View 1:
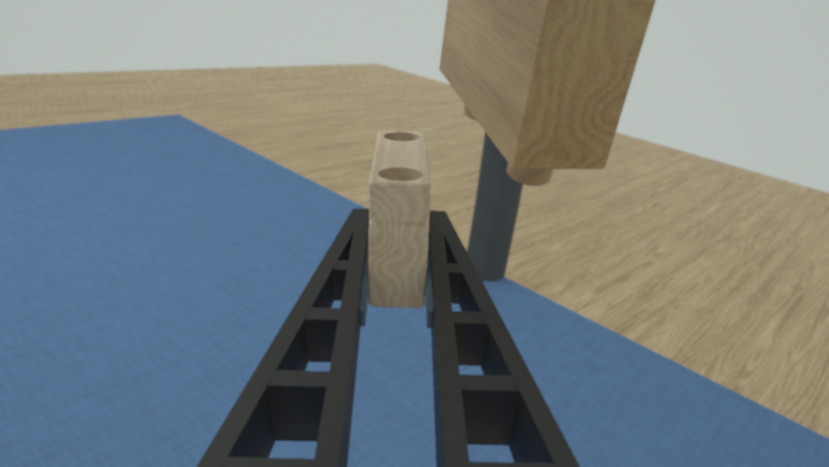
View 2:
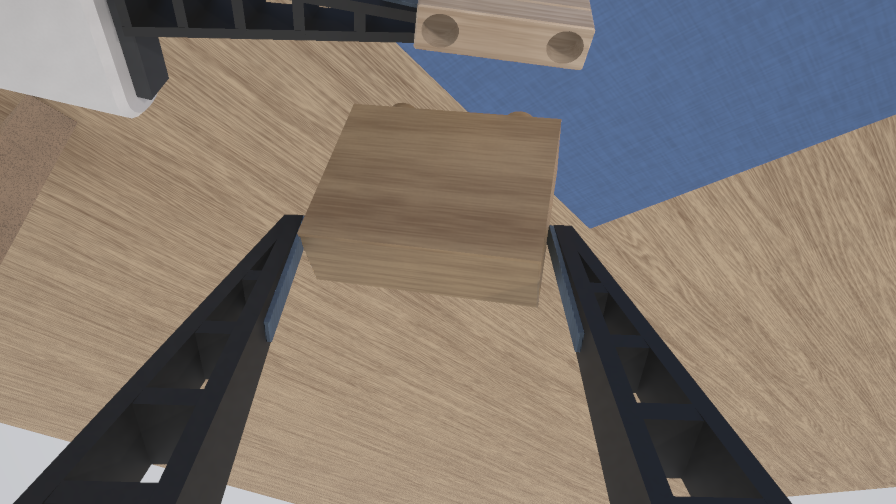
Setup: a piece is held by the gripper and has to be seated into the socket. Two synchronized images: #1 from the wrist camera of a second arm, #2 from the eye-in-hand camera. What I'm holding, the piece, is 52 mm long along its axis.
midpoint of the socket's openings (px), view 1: [401, 153]
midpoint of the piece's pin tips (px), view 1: [502, 143]
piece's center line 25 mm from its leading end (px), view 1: [525, 27]
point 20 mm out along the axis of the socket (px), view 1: [403, 65]
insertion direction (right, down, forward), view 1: [-0.04, 0.92, 0.40]
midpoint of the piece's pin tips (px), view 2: [462, 118]
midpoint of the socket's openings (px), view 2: [503, 39]
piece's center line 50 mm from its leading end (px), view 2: [421, 264]
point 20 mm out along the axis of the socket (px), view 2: [504, 88]
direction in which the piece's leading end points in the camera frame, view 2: [0.20, -0.79, 0.58]
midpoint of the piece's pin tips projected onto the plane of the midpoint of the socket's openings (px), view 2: [462, 106]
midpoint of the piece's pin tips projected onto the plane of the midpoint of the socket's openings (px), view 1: [500, 165]

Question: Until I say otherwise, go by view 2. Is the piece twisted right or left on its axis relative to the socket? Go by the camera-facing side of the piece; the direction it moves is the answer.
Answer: left

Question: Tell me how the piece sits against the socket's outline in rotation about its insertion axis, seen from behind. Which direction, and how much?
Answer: Counterclockwise, 12 degrees

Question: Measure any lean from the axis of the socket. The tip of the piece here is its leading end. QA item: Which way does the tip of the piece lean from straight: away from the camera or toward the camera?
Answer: The tip leans 2° toward the camera.

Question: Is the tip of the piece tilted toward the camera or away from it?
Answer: toward

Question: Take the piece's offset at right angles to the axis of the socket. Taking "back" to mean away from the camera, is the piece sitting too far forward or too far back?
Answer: too far back

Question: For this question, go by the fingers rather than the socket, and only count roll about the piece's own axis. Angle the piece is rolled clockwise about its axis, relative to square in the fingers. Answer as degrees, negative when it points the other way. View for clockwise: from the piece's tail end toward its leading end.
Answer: -7

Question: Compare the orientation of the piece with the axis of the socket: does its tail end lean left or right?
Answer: left

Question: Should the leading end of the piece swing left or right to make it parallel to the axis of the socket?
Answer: left

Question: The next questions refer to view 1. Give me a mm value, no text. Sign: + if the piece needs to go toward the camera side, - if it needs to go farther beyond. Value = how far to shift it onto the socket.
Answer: -5.1

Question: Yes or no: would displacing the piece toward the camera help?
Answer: No

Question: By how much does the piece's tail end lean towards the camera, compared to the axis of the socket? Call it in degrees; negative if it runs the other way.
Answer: +9

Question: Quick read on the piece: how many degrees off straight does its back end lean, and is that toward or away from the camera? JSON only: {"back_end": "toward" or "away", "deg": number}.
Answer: {"back_end": "toward", "deg": 9}
